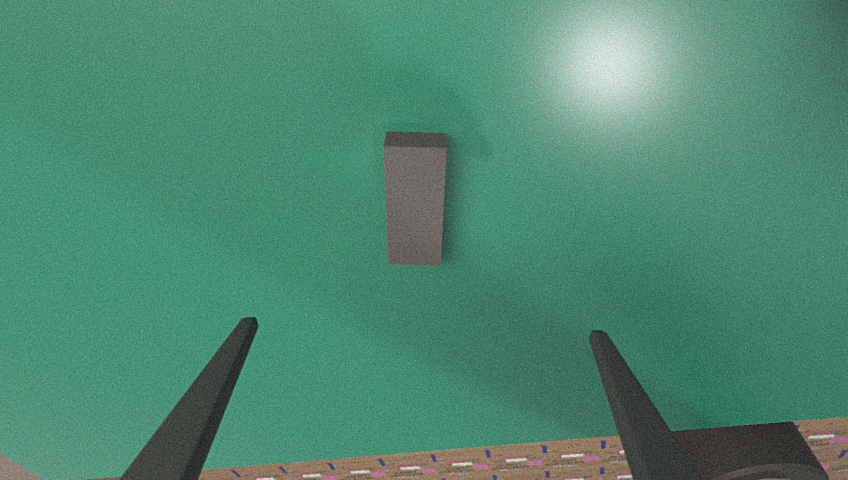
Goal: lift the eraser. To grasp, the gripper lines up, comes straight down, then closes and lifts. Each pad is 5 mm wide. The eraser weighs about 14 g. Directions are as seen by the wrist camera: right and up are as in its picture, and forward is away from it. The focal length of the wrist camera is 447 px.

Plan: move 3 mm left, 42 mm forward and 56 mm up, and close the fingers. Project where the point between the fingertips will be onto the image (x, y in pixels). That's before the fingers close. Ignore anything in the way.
(417, 167)

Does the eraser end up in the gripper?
Yes.
